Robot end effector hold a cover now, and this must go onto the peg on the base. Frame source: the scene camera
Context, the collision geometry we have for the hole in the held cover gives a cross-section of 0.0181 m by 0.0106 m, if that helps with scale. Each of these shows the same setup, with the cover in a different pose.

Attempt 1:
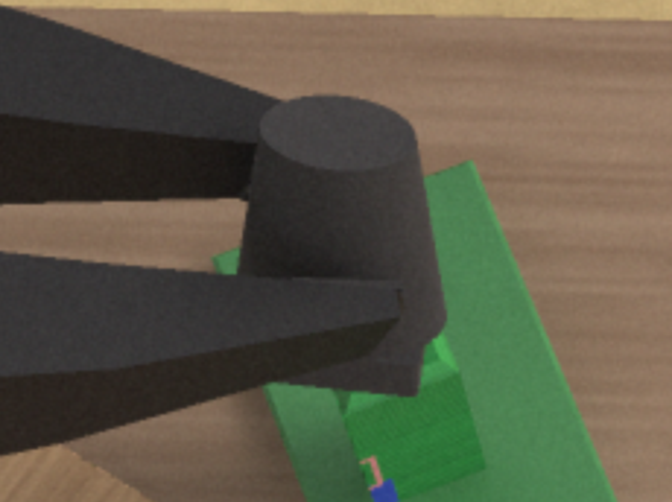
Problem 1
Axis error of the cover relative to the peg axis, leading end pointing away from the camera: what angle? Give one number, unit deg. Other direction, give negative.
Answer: -3

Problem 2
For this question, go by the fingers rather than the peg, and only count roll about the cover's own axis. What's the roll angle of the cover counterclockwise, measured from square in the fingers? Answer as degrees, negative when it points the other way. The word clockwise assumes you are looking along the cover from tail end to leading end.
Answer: -17

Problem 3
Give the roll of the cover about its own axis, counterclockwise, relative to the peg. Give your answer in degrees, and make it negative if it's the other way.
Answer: -26

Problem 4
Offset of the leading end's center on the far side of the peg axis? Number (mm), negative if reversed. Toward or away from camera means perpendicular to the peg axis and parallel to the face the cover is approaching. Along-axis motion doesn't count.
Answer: 0

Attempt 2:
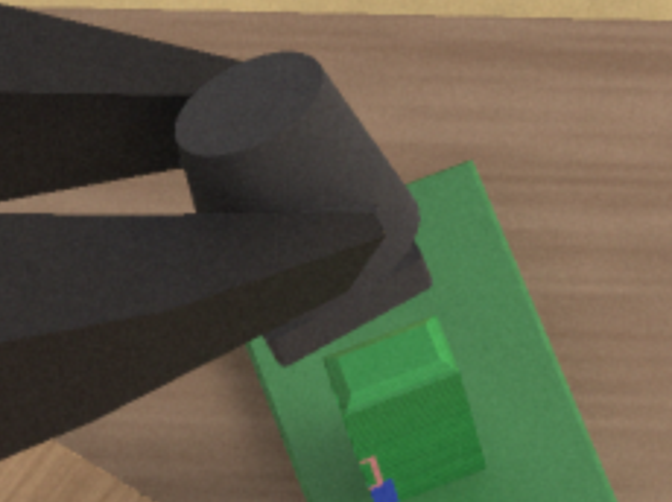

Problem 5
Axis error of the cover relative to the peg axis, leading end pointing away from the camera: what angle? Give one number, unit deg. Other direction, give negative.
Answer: 0

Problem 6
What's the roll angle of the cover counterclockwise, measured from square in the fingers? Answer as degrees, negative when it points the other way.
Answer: 0

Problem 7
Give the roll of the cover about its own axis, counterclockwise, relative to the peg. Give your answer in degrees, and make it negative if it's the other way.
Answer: 7

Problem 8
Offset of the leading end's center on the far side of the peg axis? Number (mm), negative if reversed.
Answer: -2

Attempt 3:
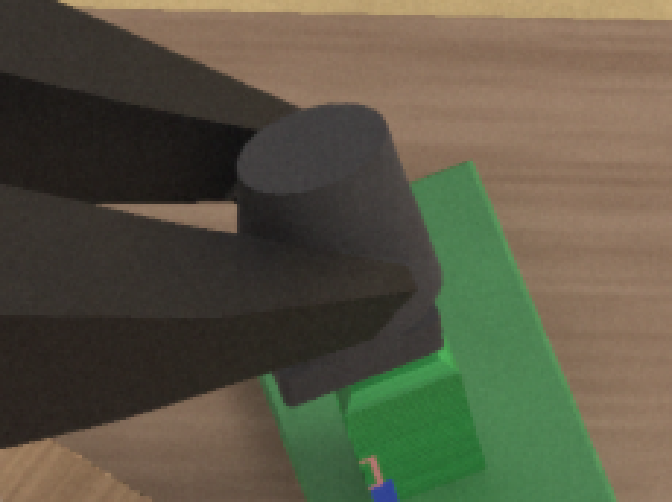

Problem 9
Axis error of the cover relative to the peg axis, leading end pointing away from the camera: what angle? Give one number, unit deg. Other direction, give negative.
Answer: 0

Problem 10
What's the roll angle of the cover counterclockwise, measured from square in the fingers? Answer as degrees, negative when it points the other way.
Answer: 0

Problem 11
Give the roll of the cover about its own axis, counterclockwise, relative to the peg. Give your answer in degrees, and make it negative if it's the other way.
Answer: 2

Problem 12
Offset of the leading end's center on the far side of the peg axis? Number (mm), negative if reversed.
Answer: 0

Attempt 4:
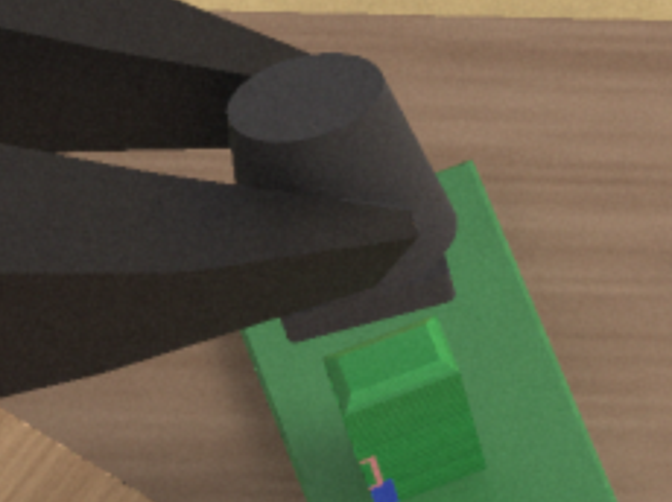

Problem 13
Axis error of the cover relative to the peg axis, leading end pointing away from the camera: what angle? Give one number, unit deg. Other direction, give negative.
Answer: 2

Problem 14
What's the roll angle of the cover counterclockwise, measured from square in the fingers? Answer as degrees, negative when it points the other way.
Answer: -6

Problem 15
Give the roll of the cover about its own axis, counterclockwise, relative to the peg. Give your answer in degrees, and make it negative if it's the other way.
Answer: -6

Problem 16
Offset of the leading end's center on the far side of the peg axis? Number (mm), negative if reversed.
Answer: 2
